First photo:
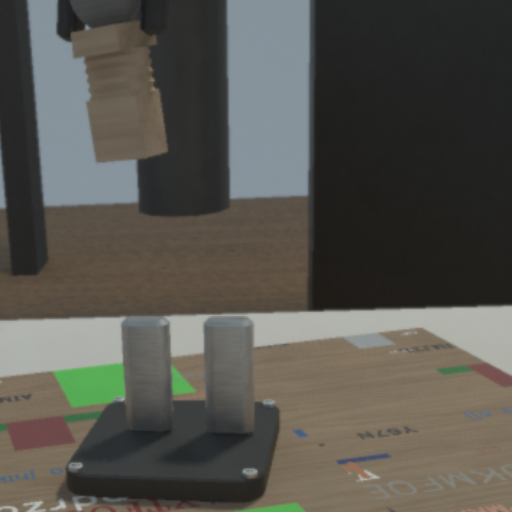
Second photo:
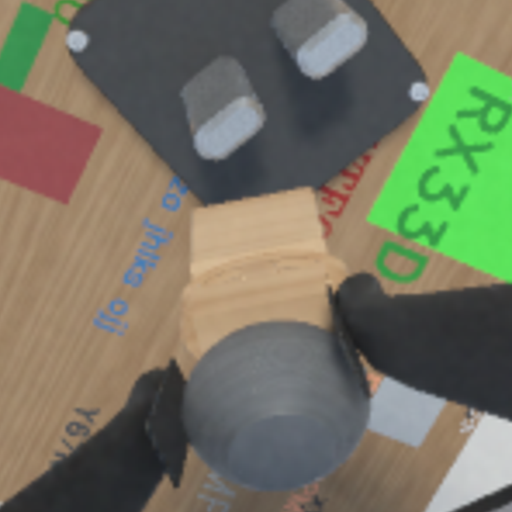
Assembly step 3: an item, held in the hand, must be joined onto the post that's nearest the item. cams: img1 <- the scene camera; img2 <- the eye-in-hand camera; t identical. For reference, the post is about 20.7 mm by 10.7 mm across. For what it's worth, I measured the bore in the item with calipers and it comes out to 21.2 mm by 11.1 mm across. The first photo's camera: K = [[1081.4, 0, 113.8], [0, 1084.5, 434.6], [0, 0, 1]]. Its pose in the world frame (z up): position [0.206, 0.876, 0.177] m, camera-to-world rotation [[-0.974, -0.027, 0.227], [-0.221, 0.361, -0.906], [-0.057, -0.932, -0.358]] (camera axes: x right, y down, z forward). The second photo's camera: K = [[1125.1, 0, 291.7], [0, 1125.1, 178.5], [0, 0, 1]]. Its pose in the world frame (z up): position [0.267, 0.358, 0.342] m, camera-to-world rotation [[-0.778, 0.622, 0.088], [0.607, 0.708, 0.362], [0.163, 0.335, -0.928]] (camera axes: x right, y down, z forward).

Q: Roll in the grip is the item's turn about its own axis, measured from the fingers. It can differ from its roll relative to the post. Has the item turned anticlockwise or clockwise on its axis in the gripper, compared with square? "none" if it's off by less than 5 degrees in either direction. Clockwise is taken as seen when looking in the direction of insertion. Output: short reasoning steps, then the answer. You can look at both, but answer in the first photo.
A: Across its leading end, its midline runs from (107, 159) to (156, 155)
Square in the fingers, that would run from (103, 160) to (161, 153)
So it's rolled about 14° clockwise
Answer: clockwise

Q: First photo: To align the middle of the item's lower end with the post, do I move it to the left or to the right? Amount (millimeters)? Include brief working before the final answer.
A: Leading end at (131, 157), post at (145, 318)
Gap along the axis ≈ 65.5 mm
Pushed straight on, it lands at (139, 318)
Its miss has a component of 5.3 px to the left
Scale that way ≈ 2.39 px/mm
Offset = 5.3 / 2.39 = 2.2 mm
Answer: 2.2 mm right

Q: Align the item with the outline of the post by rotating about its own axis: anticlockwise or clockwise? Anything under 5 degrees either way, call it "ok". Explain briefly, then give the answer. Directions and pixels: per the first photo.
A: Across its leading end, its midline runs from (107, 159) to (156, 155)
Matched to the post, that would run from (100, 162) to (163, 152)
So it's rolled about 27° clockwise
Answer: anticlockwise

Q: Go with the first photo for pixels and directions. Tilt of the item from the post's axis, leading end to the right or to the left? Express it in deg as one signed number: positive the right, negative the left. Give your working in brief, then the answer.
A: Leading end at (131, 157)
50 mm back along its center line: (111, 24)
If it were straight, that would be at (124, 22)
The difference has a component of 14.0 px to the left
At about 2.63 px/mm, that's 14.0 / 2.63 = 5.3 mm
Its rear end leans asin(5.3 / 50) = 6° that way, so its leading end points to the right
Answer: +6
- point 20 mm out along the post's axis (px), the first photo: (142, 270)
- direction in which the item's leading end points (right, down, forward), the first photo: [0.16, 0.93, 0.33]
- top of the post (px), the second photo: (230, 131)
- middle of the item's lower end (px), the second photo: (258, 230)
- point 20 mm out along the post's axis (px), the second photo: (239, 155)
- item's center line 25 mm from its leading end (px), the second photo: (264, 289)
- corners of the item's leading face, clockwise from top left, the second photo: (189, 209), (312, 185), (324, 251), (205, 274)
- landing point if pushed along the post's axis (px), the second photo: (224, 136)
